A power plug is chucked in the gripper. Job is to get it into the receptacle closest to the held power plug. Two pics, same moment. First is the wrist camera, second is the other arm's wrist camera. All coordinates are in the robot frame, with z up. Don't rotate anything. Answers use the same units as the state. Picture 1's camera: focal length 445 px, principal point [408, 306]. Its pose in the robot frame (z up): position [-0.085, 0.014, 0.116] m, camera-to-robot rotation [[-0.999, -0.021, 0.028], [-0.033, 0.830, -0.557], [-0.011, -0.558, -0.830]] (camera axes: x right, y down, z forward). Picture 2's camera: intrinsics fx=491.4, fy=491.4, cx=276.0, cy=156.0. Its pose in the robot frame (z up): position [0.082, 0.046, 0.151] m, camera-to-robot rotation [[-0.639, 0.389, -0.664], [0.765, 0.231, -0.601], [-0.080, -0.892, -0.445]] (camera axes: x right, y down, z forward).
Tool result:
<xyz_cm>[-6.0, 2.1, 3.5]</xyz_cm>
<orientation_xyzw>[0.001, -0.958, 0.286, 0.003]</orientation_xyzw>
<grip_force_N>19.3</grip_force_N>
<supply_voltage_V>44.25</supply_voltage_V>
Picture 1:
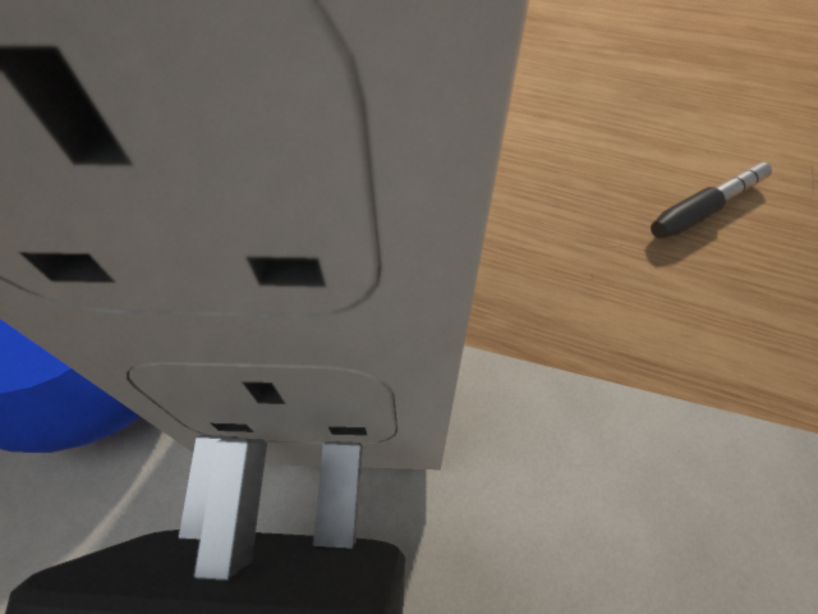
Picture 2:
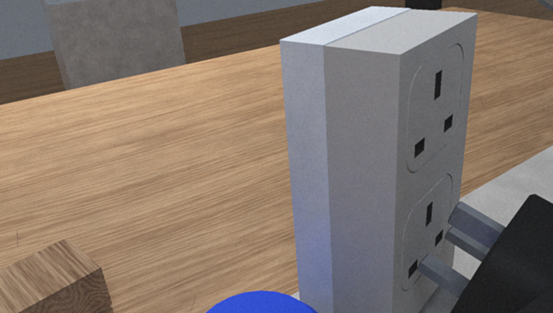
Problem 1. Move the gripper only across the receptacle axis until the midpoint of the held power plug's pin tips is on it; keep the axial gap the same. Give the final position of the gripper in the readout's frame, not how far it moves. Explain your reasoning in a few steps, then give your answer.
Now at [-6.0, 2.1, 3.5]
Move by [0.0, 0.0, -0.4]
x: -6.0 + 0.0 = -6.0
y: 2.1 + 0.0 = 2.1
z: 3.5 - 0.4 = 3.1
Answer: [-6.0, 2.1, 3.1]
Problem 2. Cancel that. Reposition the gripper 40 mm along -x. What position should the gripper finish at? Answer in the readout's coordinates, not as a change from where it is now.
[-10.0, 2.1, 3.5]
